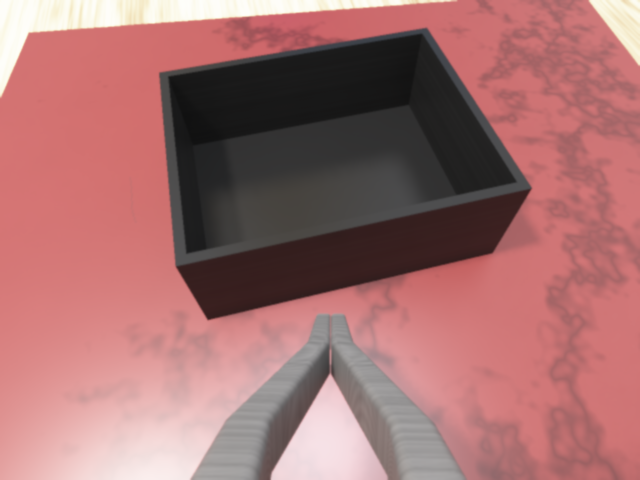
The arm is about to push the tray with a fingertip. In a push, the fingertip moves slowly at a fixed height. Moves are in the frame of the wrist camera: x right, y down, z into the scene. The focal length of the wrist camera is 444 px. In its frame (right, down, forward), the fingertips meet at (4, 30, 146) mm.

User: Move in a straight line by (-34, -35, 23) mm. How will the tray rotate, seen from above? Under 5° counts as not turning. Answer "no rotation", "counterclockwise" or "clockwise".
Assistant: clockwise

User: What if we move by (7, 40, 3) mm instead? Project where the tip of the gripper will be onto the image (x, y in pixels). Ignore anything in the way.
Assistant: (352, 447)

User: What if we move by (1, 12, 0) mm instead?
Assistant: (332, 366)
